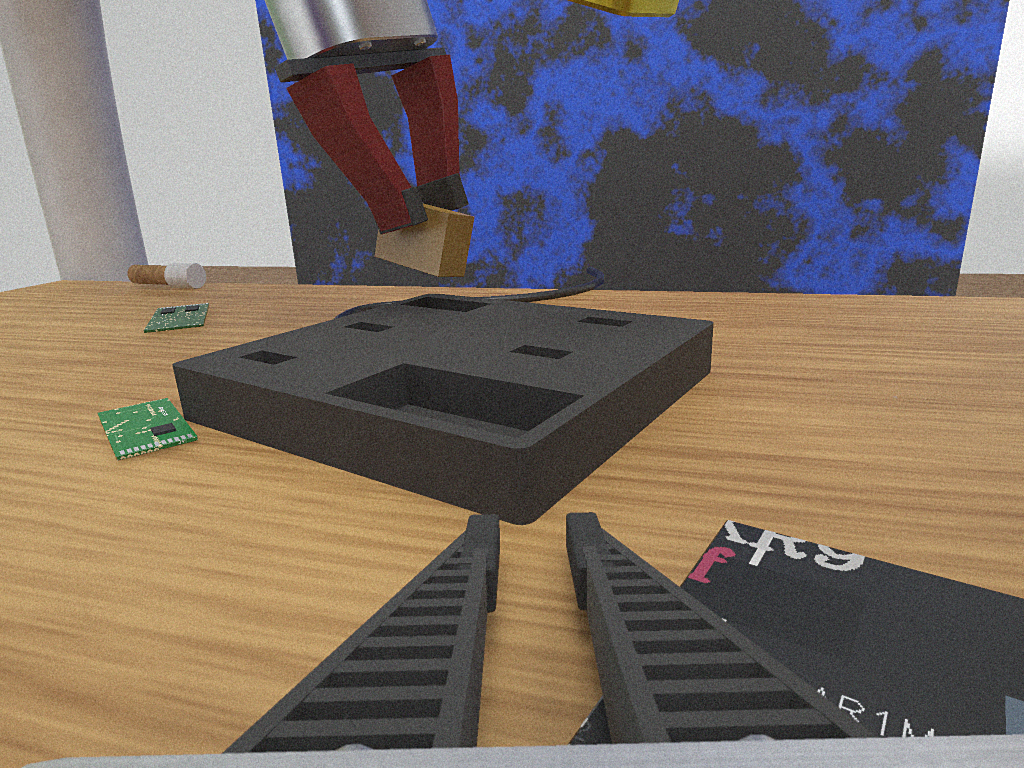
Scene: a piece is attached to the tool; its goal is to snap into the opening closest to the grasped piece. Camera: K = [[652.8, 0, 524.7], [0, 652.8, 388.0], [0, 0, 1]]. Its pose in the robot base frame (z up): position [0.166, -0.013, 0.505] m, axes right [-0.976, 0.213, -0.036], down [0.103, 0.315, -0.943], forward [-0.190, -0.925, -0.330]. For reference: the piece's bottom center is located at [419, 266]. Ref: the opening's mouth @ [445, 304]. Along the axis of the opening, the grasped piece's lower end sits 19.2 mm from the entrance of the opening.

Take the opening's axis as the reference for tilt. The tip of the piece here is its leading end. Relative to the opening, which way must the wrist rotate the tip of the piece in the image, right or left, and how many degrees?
Right, 14 degrees
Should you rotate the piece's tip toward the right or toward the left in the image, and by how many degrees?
Toward the right, 14°
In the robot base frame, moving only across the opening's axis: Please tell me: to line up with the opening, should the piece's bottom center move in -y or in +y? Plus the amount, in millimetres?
Unclear from this view: probably between 4.0 mm -y and 6.0 mm +y. A closer look or another angle would help.
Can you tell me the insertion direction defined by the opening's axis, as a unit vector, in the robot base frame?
[0.00, 0.00, -1.00]
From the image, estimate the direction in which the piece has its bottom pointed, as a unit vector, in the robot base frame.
[0.24, -0.01, -0.97]
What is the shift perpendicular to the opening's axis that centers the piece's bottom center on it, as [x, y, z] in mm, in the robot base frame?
[-11.1, -1.4, 0.0]
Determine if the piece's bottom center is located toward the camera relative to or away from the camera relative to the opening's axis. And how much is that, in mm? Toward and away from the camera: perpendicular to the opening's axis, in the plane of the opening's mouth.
Can't tell exactly from this view: somewhere between 9.0 mm toward and 1.0 mm away. I'd look again from closer, or from another side.
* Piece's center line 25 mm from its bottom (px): [427, 213]
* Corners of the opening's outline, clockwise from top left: [398, 304], [426, 296], [491, 303], [465, 312]
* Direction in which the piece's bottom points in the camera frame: [-0.20, 0.94, 0.29]
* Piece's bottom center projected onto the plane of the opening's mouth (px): [422, 306]
